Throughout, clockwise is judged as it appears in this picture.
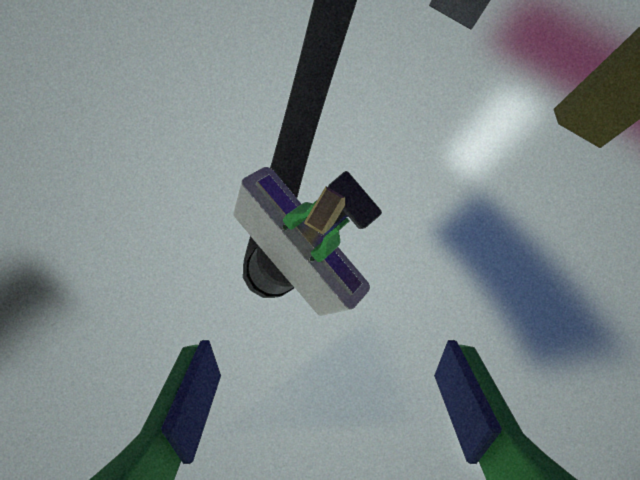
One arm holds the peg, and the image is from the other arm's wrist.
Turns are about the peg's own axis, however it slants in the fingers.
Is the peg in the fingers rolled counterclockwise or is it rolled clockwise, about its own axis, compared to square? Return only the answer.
Counterclockwise

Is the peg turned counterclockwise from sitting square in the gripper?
Yes

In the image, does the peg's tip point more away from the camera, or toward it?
Toward
